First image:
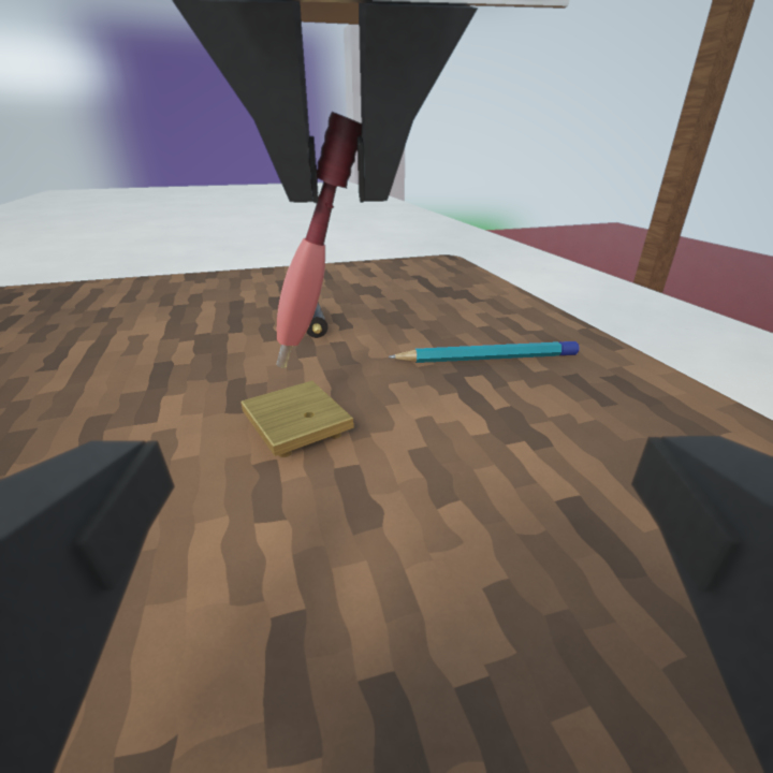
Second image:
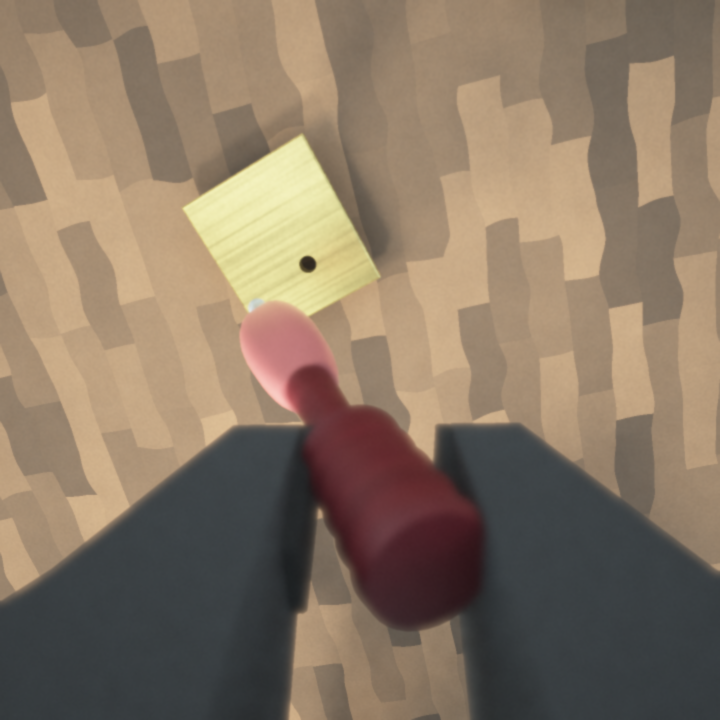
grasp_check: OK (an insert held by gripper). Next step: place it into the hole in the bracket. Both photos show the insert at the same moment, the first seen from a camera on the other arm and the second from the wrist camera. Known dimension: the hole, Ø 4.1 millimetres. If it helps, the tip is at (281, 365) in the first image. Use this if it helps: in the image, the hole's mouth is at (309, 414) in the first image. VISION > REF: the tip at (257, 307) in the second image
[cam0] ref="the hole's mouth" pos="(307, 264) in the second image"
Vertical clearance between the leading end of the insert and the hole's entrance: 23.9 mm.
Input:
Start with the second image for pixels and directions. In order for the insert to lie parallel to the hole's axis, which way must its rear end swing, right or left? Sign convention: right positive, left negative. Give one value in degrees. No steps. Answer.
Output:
-19.5
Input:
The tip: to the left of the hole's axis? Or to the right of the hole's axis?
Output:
left
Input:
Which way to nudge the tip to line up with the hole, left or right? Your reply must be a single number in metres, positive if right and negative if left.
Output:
0.0072
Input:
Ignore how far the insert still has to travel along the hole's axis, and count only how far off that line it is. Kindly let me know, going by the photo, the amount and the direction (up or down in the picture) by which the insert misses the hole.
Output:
Down, 4.8 mm
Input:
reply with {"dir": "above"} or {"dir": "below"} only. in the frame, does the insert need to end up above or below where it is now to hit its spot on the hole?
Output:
{"dir": "above"}
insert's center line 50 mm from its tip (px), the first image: (319, 222)
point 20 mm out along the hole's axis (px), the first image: (304, 368)
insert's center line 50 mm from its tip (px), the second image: (322, 406)
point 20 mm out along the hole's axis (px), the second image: (296, 279)
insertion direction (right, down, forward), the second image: [0.02, -0.31, 0.95]
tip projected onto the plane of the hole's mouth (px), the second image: (277, 284)
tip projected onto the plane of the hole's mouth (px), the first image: (288, 422)
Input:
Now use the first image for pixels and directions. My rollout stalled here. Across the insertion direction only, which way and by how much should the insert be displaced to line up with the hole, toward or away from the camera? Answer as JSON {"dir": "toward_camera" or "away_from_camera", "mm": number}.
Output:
{"dir": "away_from_camera", "mm": 3.6}
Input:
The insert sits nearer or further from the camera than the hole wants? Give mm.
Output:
Nearer, 3.6 mm.
